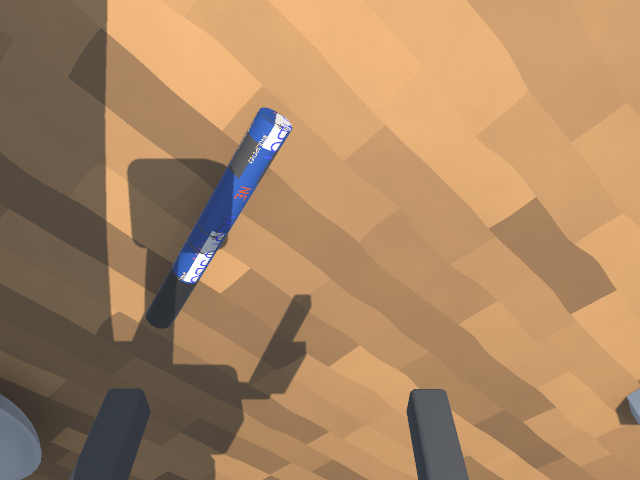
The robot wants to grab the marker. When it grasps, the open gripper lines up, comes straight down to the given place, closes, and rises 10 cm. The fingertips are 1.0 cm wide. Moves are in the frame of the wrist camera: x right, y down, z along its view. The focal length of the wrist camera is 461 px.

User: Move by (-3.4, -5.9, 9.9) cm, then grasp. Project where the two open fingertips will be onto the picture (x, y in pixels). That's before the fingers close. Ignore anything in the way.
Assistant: (155, 198) and (295, 198)

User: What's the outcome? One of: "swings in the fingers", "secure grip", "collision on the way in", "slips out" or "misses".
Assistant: slips out

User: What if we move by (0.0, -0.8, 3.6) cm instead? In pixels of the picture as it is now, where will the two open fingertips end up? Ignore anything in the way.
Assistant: (189, 337) and (386, 337)
